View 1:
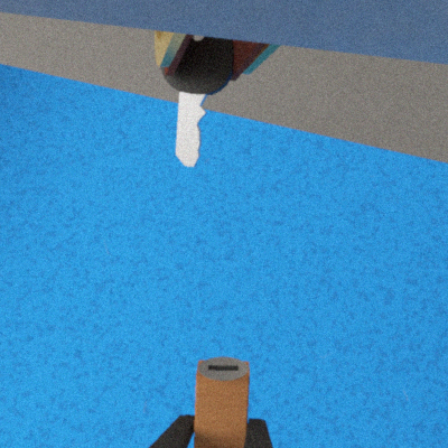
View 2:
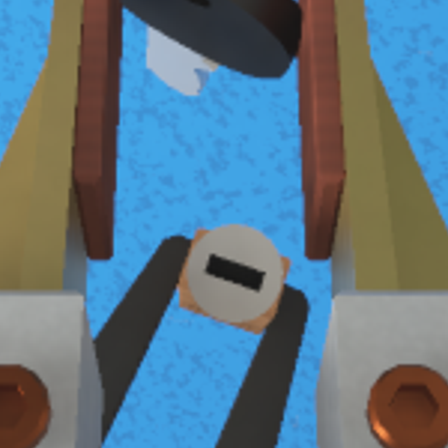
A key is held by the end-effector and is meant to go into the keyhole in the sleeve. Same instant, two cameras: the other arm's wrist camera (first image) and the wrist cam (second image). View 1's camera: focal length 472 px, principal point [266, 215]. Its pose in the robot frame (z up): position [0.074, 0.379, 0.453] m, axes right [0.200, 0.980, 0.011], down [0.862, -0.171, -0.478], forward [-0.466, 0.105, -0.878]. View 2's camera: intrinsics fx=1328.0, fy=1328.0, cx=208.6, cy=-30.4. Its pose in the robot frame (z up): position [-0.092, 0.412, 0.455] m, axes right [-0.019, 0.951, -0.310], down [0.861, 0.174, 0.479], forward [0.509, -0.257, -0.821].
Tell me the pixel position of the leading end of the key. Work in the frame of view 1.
[190, 166]
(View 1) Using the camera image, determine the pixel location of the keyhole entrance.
[223, 368]
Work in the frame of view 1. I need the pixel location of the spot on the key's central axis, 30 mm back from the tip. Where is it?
[197, 58]
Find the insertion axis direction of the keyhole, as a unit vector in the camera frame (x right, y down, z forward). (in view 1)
[-0.05, 0.99, 0.15]
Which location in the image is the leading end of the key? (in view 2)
[183, 80]
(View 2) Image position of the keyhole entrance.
[235, 272]
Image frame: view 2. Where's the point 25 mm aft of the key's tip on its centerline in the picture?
[194, 15]
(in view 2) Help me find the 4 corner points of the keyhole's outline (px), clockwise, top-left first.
[210, 253], [265, 272], [259, 292], [204, 273]
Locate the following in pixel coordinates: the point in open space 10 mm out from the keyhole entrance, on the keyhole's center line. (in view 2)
[237, 264]
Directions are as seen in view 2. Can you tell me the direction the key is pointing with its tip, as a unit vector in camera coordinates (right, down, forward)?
[-0.06, 0.32, 0.94]
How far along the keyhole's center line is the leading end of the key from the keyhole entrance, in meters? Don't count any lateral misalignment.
0.0563 m
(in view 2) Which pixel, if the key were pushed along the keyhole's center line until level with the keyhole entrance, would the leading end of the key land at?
[182, 176]
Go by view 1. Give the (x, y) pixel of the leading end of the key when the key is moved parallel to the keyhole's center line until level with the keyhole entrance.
[185, 350]
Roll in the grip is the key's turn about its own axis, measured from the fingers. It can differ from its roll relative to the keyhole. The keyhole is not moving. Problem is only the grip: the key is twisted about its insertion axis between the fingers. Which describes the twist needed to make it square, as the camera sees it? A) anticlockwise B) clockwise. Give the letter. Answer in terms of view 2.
A
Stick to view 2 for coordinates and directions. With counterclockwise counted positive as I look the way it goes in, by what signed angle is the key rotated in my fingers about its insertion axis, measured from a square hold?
-29°
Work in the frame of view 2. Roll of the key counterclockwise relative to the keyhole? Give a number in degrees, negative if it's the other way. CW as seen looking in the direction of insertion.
-10
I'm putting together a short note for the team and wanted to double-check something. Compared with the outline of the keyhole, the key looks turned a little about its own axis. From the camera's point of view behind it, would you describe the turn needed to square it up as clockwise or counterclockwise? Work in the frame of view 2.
Counterclockwise
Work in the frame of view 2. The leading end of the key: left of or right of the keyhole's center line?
Left
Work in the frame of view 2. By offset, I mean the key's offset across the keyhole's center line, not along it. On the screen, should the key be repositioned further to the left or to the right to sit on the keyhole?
It should be repositioned further to the right.
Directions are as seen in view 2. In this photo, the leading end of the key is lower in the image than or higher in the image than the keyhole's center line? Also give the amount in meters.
Higher, 0.0143 m
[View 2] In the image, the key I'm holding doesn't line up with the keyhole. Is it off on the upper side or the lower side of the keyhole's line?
upper
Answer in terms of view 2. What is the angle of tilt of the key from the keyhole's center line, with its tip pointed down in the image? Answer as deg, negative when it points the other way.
-1
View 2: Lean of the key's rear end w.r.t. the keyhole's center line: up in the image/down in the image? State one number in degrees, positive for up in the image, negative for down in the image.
-1
